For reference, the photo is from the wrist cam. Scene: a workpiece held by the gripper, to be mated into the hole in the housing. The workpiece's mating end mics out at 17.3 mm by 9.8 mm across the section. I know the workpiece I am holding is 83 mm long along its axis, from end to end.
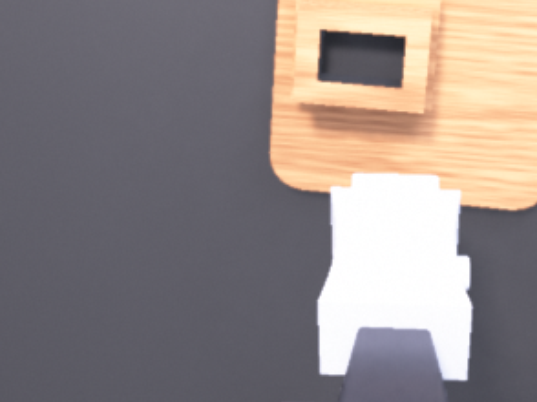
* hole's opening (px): (361, 58)
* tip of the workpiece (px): (394, 193)
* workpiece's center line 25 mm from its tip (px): (394, 276)
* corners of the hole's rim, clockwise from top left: (320, 29), (406, 36), (402, 88), (316, 81)
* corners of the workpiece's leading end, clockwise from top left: (355, 173), (435, 175), (434, 212), (355, 210)
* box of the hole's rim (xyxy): [316, 29, 406, 88]
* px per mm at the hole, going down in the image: 4.3
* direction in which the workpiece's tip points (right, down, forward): [0.07, -0.46, 0.89]
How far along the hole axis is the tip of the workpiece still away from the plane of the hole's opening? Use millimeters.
Hard to tell when looking along the axis: probably 10 to 31 mm. A look from the side would help.
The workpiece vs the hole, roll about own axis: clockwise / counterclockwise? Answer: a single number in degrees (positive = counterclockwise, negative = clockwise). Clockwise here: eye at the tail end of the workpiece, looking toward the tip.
3
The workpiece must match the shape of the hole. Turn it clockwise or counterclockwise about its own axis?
clockwise
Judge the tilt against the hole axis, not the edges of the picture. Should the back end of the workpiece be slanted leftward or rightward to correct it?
It should be slanted leftward.
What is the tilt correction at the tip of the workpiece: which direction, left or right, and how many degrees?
Right, 2°
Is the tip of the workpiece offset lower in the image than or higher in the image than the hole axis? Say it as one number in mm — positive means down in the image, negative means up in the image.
23.9
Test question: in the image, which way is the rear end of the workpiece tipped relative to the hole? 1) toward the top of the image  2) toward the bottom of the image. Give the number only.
2
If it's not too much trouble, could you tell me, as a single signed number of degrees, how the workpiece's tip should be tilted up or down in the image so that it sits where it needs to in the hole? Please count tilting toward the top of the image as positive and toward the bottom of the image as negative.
-18°
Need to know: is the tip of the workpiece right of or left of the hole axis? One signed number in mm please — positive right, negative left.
8.6
